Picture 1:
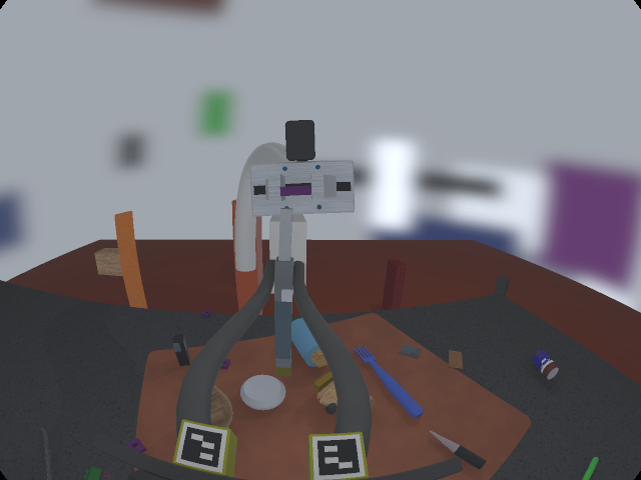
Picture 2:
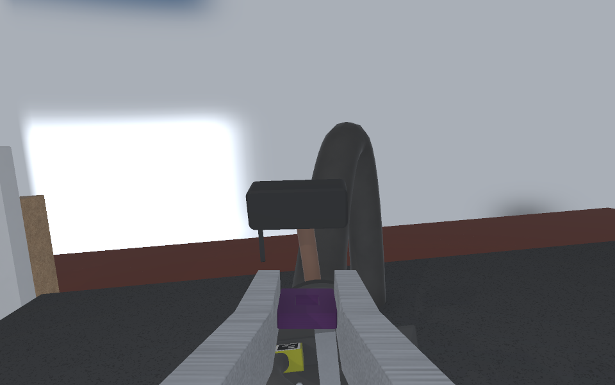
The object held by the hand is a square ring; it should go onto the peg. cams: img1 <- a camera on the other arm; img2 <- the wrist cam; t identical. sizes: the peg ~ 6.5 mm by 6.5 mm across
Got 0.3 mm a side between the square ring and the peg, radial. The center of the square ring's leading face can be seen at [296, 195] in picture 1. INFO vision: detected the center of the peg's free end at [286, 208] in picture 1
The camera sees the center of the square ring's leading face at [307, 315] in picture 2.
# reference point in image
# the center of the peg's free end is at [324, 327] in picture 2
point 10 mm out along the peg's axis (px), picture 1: [287, 190]
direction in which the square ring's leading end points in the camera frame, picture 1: [0.03, 0.98, 0.21]
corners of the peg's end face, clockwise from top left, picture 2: [313, 323], [333, 321], [335, 331], [314, 333]
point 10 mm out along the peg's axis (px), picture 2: [321, 297]
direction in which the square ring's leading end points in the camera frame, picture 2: [0.00, 0.99, 0.15]
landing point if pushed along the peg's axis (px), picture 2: [309, 338]
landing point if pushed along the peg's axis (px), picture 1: [296, 208]
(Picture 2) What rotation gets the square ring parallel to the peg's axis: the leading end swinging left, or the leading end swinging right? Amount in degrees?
5.8° right
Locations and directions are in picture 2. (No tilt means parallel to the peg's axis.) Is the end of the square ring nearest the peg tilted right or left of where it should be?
left
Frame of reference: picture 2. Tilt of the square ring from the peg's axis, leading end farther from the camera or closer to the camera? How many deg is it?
0.9° farther
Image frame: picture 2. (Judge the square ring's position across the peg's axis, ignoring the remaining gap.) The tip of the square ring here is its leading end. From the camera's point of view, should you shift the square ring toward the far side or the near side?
The far side
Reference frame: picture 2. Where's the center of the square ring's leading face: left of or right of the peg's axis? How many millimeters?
5 mm left
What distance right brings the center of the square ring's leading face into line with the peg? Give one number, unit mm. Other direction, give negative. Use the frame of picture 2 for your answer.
5
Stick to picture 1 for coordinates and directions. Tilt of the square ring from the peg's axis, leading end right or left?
right
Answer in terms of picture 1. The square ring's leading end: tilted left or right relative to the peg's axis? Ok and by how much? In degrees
5.7° right
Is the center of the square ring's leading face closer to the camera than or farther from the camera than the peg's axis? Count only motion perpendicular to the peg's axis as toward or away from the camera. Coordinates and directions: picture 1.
farther
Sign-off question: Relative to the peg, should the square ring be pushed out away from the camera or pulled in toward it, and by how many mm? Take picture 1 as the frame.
In toward the camera, 6 mm
